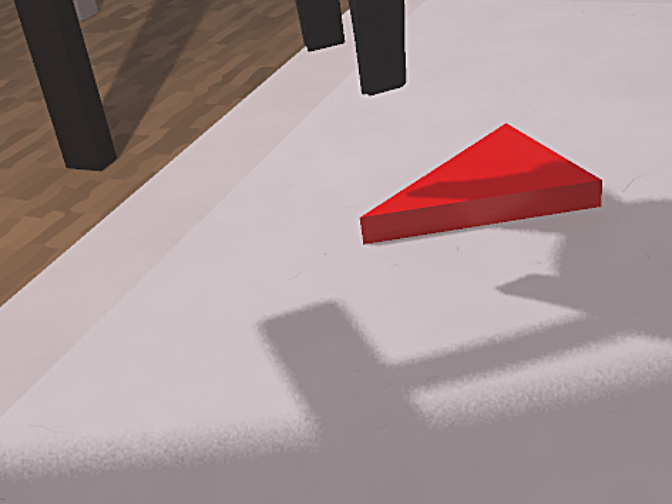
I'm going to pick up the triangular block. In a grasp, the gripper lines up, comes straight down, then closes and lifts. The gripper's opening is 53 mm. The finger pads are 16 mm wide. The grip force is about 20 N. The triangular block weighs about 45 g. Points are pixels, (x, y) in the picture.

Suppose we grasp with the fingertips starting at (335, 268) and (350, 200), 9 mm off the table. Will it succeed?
No
